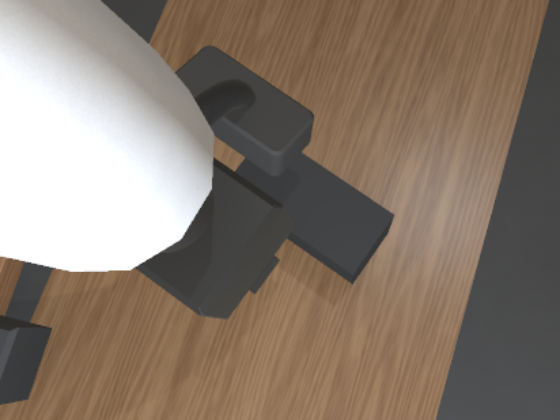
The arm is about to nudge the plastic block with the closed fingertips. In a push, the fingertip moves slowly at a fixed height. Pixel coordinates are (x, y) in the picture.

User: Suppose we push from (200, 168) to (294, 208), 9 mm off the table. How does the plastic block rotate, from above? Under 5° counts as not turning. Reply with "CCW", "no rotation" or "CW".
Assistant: no rotation
